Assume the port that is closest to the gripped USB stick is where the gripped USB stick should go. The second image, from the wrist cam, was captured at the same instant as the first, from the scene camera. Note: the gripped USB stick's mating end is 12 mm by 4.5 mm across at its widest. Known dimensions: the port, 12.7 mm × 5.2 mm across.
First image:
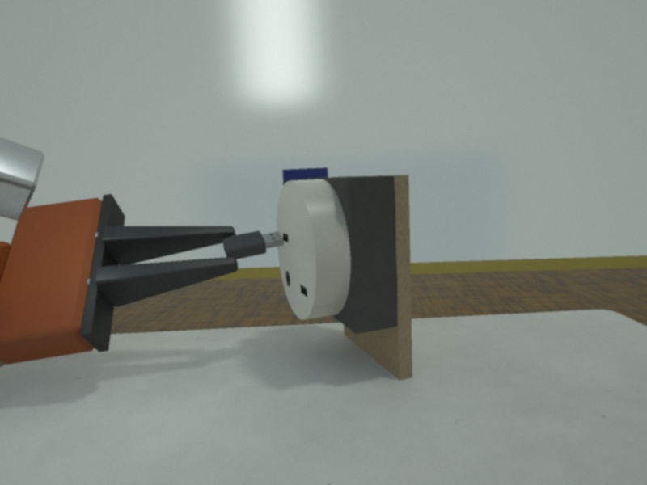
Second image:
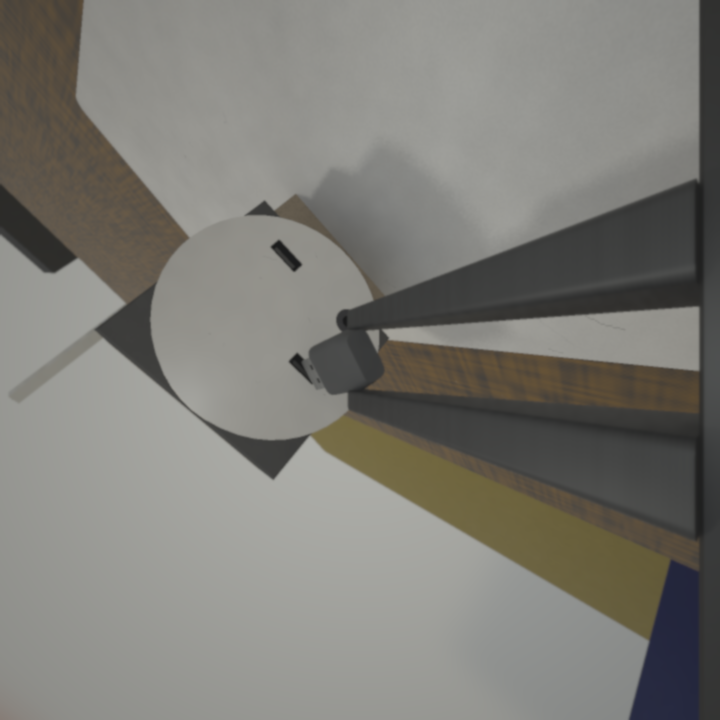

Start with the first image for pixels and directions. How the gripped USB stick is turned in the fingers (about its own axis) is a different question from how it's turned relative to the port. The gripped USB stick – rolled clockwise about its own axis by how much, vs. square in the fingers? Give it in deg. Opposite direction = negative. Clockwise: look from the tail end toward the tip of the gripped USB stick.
-25.6
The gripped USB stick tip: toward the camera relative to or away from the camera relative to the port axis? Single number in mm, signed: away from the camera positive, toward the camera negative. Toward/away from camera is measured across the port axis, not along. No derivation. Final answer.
3.2
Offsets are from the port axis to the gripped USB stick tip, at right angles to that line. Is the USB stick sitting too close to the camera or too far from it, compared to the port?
Too far
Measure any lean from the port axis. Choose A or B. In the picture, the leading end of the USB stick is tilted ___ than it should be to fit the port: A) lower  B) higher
B
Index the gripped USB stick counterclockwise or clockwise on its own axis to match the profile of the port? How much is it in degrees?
counterclockwise, 18.8 degrees
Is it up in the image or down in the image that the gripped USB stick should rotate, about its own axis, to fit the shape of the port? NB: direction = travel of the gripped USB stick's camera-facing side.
up
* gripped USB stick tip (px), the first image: (281, 237)
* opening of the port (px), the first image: (285, 237)
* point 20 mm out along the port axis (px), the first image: (254, 240)
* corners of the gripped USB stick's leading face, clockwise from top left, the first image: (278, 230), (283, 238), (284, 245), (279, 237)
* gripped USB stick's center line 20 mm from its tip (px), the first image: (250, 244)
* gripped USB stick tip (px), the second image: (313, 373)
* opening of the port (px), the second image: (304, 368)
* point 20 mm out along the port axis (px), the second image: (324, 362)
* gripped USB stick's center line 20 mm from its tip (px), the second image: (339, 364)
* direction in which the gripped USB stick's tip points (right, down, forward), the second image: [-0.53, 0.17, 0.83]
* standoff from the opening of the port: 2.1 mm
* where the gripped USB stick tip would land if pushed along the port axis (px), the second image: (311, 373)
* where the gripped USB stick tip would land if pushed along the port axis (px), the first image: (284, 237)
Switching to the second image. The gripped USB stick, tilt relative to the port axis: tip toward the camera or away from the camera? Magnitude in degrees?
toward, 6.1 degrees
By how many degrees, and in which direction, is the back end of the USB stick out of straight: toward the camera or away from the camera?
6.1°, away from the camera
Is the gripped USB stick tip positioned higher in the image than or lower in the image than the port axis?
lower
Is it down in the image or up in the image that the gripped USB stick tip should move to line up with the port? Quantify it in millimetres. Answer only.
up, 2.5 mm
